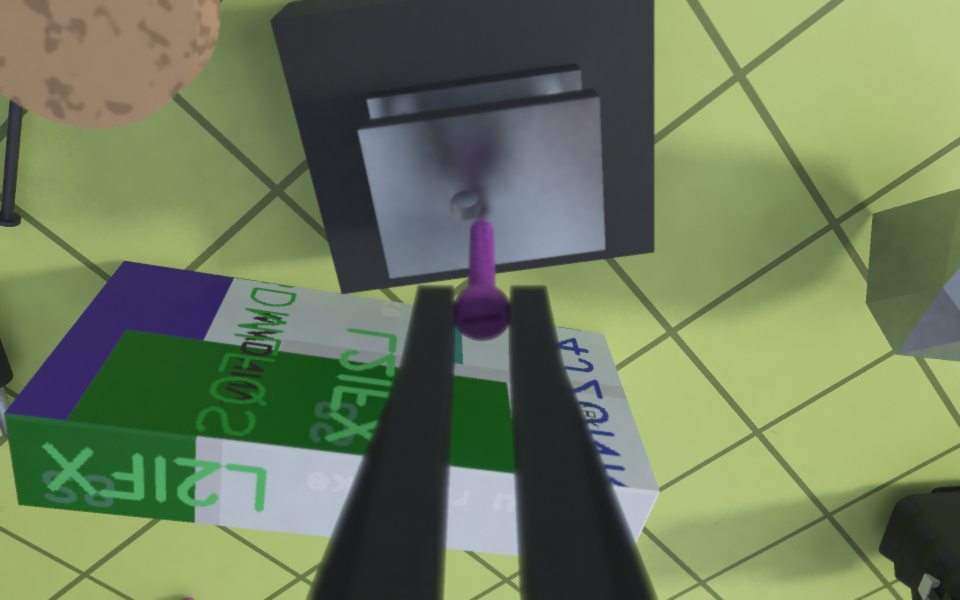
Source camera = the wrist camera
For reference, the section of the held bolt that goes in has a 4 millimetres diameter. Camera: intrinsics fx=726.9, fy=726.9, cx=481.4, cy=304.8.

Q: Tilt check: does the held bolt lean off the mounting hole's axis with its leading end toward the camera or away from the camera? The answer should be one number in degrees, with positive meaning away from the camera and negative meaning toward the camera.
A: 0

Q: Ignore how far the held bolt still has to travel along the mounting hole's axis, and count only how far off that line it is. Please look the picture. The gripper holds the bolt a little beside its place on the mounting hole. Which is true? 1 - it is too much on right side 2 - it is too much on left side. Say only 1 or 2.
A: 1

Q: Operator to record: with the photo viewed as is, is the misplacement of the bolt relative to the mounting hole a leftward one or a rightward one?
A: Rightward

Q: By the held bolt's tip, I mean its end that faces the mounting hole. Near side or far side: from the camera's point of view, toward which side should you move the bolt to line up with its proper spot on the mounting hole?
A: Near side

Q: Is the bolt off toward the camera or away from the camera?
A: away from the camera

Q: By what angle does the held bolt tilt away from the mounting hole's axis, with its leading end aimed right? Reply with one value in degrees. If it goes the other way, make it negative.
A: 3

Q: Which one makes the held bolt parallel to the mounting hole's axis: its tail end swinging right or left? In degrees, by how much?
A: Right, 3°
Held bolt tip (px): (481, 229)
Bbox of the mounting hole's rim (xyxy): [449, 190, 481, 220]
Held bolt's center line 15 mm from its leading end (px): (481, 273)
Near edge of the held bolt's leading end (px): (480, 219)

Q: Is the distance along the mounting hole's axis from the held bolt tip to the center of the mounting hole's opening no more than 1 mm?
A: No
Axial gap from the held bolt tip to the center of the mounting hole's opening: 4.0 mm
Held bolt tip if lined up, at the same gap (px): (466, 215)
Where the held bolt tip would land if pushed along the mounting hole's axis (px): (480, 219)
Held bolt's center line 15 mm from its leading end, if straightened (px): (487, 273)
